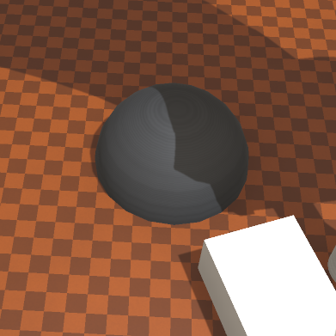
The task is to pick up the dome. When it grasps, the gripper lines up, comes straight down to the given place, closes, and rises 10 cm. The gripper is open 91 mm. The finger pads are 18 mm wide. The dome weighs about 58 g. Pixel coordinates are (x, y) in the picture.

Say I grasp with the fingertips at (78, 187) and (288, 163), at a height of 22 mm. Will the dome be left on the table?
Yes
